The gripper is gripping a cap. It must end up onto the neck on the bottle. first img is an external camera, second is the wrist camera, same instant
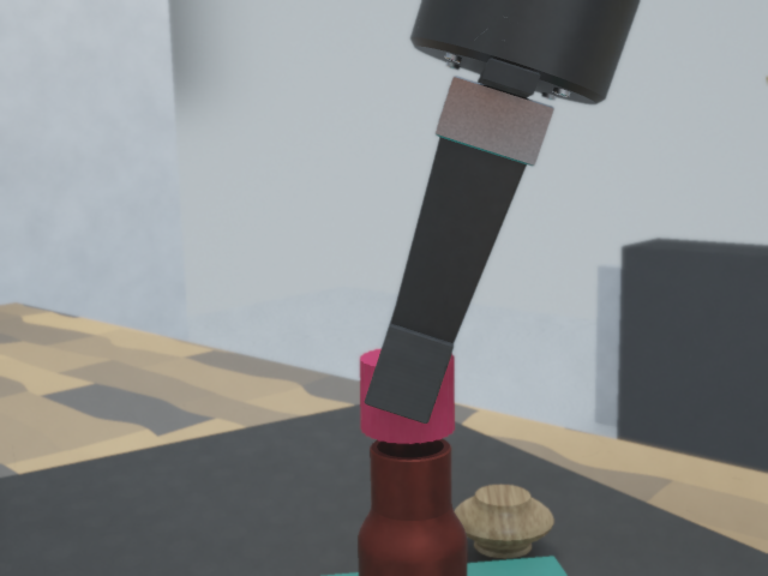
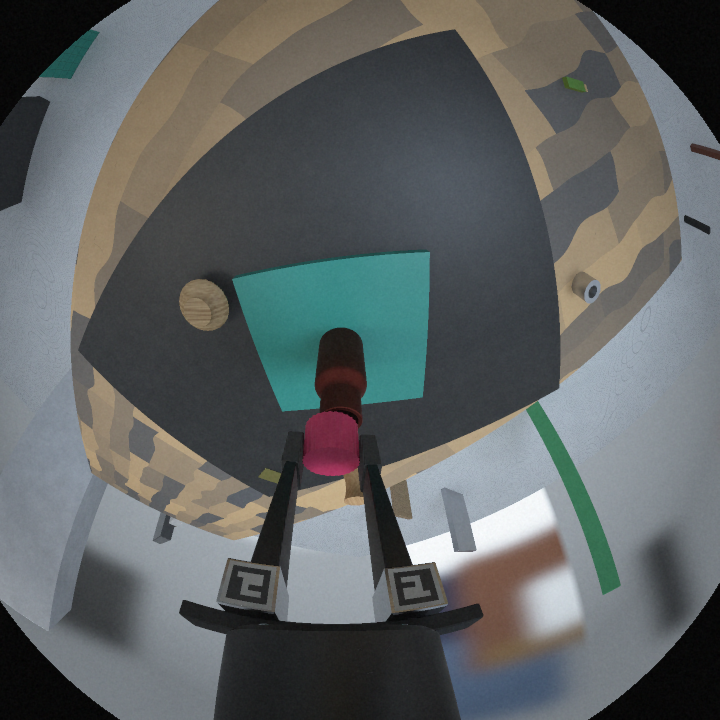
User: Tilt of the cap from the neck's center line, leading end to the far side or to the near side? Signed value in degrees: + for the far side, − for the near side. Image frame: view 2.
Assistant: 0
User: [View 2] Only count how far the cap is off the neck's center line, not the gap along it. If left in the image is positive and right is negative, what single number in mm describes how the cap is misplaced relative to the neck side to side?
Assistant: +5 mm
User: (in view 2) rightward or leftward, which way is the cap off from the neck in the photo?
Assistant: leftward
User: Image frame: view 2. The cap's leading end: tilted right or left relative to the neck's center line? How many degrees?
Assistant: 0 degrees
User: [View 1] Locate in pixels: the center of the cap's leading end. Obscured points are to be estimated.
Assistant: [407, 427]
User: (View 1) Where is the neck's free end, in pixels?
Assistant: [410, 445]
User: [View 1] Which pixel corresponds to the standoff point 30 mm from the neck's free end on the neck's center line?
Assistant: [408, 356]
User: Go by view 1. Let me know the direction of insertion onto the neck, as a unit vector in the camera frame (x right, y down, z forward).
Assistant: [0.02, 0.98, 0.17]
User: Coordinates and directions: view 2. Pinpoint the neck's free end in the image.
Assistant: [340, 421]
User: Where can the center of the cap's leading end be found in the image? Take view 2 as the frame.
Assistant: [331, 428]
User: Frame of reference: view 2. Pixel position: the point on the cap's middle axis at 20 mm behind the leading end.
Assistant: [331, 456]
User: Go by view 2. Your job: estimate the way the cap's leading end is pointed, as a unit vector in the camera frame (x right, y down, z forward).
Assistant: [-0.04, -0.62, 0.79]
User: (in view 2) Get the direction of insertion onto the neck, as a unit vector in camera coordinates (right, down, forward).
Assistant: [-0.04, -0.62, 0.78]
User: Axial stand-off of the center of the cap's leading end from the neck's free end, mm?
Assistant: 4 mm
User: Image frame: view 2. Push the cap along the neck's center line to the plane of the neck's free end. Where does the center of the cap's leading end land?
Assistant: [331, 422]
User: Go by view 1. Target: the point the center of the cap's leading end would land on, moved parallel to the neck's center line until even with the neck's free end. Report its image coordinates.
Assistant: [408, 440]
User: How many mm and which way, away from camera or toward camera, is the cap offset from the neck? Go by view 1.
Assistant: 5 mm away from the camera.
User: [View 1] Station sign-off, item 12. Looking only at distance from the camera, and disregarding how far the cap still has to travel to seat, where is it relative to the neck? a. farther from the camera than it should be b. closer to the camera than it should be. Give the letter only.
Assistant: a
